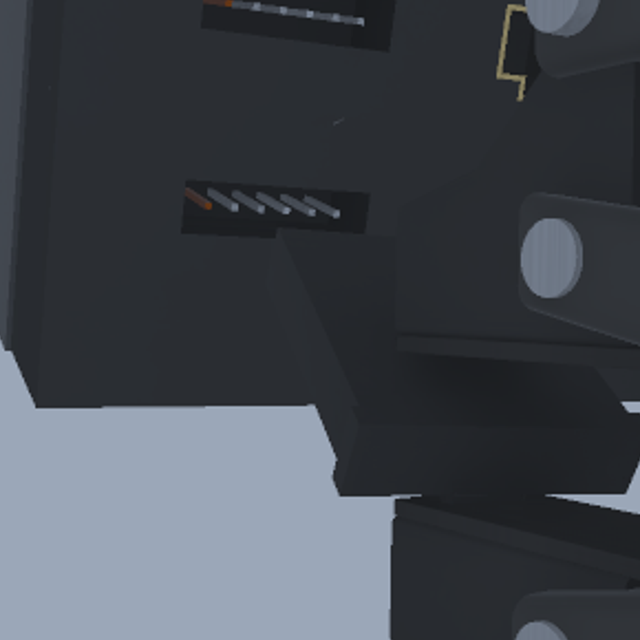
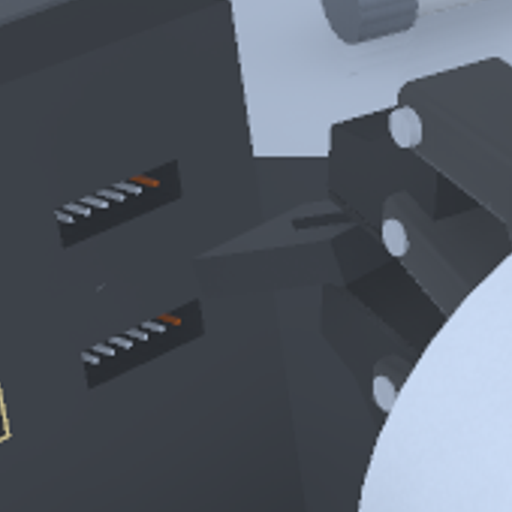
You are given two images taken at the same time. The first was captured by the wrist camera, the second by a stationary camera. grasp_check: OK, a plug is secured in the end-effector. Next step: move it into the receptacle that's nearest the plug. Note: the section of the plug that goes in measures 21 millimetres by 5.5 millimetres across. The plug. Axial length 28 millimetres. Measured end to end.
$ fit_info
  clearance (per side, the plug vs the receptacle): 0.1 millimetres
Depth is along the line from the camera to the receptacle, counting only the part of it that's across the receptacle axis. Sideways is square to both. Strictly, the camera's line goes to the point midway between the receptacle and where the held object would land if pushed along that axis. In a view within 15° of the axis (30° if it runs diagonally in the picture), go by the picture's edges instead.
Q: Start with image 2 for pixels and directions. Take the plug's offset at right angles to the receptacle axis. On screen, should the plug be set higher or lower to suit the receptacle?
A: higher
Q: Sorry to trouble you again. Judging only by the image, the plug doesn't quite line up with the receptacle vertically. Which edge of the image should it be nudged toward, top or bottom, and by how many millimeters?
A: Top, 0.9 mm
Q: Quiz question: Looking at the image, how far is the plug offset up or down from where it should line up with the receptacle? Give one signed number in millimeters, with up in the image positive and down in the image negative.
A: -0.9 mm
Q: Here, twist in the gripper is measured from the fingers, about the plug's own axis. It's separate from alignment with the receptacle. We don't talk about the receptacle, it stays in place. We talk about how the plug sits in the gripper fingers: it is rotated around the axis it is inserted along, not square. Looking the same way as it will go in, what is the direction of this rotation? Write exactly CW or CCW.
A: CW
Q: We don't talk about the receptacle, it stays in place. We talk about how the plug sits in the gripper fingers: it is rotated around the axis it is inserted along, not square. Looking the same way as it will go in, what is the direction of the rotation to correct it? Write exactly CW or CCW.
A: CCW
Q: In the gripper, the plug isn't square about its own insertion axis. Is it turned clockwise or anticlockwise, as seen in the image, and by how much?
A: clockwise, 2°
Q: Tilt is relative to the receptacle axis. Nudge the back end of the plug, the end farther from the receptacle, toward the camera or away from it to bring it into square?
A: Away from it
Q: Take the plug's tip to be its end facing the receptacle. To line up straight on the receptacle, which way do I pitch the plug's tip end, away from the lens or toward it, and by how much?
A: Toward the lens, 6°
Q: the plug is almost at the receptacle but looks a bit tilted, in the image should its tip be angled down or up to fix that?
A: its tip should be angled up.
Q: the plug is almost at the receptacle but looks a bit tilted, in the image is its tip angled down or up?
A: its tip is angled down.
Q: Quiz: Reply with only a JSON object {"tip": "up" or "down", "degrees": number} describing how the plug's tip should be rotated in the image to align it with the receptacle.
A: {"tip": "up", "degrees": 16}
